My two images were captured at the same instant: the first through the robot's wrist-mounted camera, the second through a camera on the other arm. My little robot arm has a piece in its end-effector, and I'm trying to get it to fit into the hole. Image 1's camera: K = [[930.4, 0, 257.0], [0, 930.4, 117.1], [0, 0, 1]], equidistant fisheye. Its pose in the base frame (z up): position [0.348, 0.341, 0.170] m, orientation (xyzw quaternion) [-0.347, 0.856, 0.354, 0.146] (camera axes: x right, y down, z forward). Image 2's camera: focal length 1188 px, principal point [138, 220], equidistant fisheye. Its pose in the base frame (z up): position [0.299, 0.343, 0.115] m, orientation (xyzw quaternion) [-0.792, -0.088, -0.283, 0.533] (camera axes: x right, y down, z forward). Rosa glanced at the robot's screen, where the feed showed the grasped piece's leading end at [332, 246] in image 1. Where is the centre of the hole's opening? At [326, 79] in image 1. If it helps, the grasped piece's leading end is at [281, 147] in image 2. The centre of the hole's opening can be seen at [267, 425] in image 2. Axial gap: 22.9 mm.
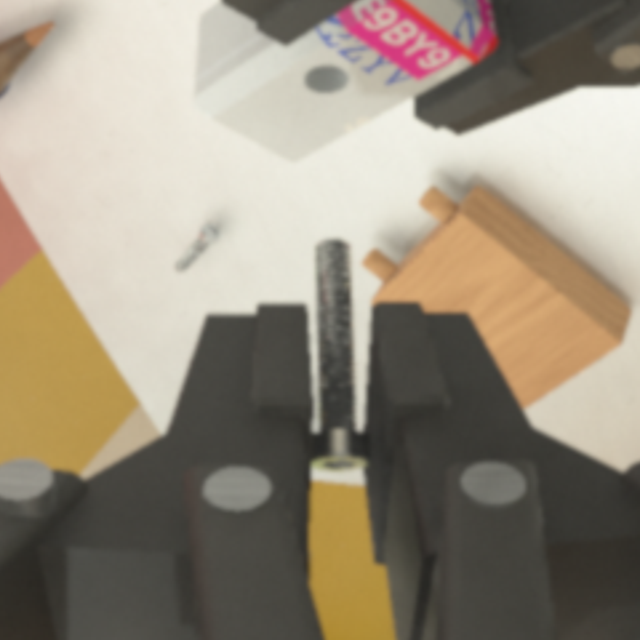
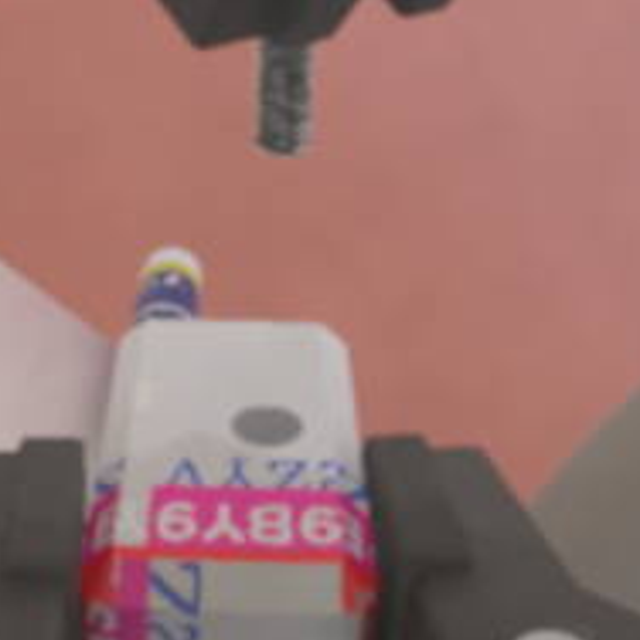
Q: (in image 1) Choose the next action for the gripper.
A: It's lined up and straight, so push it straight in.

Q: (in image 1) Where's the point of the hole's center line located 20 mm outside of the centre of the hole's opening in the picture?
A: [331, 222]

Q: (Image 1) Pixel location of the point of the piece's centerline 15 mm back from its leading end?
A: [336, 376]

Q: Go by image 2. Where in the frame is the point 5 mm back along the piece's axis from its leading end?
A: [283, 77]

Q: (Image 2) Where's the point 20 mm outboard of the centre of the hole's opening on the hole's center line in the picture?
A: [279, 185]

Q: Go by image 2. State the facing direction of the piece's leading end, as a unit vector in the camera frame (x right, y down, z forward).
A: [0.01, 0.91, 0.42]

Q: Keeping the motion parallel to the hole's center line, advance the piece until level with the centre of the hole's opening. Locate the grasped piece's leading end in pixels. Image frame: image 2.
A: [267, 425]

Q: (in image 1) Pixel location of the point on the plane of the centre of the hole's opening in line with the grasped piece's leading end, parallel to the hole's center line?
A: [326, 79]
